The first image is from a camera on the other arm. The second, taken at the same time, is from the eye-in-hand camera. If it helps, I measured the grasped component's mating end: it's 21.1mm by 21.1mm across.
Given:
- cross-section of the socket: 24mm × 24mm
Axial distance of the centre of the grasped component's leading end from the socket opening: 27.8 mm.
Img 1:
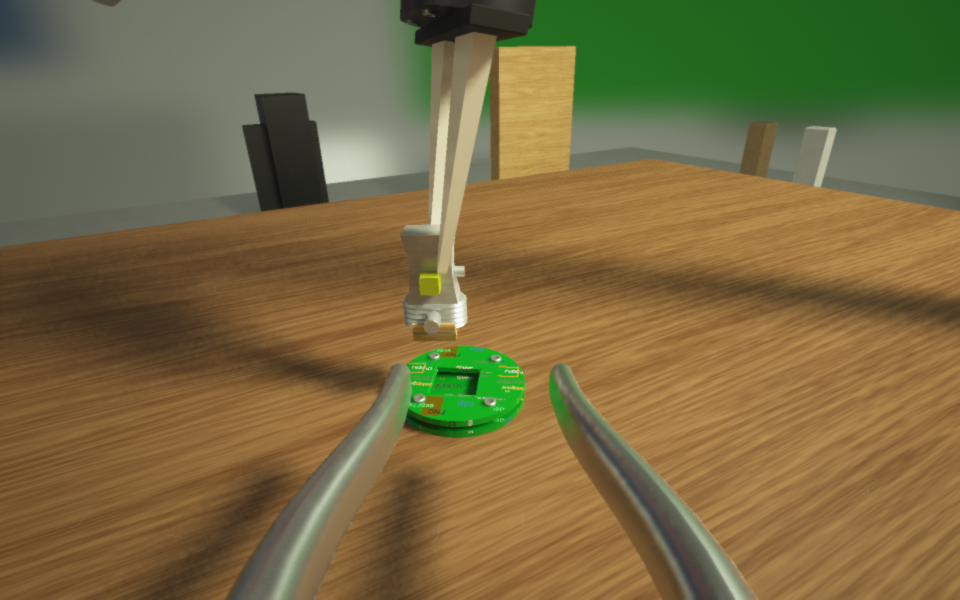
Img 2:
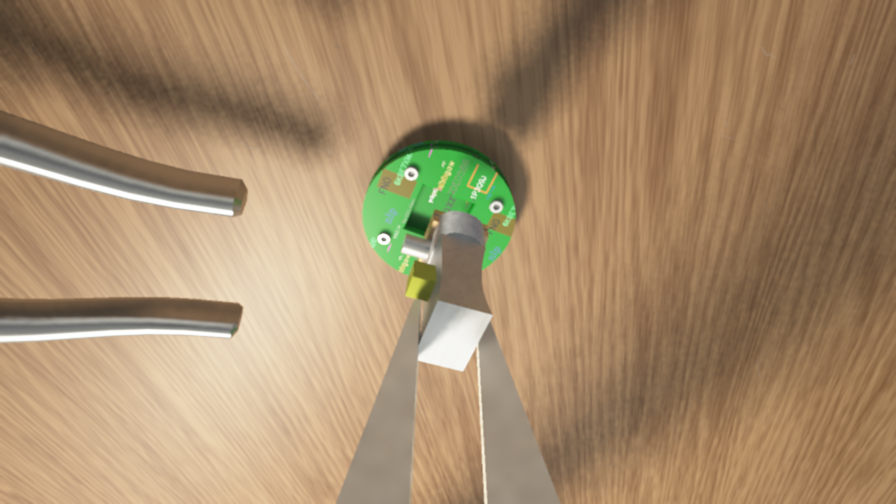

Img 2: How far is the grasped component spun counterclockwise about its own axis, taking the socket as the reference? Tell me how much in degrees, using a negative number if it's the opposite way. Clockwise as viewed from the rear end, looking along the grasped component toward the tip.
5
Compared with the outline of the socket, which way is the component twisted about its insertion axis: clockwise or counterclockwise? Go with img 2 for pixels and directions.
It's twisted counterclockwise.
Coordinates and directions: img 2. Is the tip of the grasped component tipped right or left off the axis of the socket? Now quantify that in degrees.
Right, 1°
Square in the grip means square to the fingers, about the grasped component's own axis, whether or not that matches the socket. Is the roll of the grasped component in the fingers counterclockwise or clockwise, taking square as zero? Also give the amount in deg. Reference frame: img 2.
Clockwise, 19°
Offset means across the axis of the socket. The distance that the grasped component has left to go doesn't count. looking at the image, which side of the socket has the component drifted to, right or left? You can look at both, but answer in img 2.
right
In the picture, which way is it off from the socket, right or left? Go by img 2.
right
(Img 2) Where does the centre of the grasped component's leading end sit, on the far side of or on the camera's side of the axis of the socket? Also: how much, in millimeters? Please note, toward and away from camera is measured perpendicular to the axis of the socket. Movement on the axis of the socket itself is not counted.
Camera's side, 6.8 mm
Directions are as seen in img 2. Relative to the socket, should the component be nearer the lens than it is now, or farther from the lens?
Farther
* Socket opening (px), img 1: (455, 379)
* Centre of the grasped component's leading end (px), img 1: (437, 331)
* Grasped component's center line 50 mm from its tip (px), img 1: (429, 238)
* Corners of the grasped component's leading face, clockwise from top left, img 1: (420, 321), (457, 321), (455, 341), (414, 341)
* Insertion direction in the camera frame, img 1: [0.03, 0.90, 0.43]
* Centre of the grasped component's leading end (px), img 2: (452, 238)
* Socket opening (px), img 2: (438, 216)
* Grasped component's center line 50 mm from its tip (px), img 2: (451, 328)
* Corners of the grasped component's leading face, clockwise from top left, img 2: (435, 209), (485, 224), (467, 264), (419, 251)
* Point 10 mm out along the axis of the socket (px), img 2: (438, 228)
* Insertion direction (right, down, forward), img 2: [0.00, -0.57, 0.82]
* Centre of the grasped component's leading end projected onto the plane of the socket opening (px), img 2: (451, 203)
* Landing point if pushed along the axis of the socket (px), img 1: (440, 376)
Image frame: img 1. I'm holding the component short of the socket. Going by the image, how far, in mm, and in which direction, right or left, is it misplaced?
7.8 mm, left
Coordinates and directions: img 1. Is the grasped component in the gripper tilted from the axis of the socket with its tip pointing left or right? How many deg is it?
0°
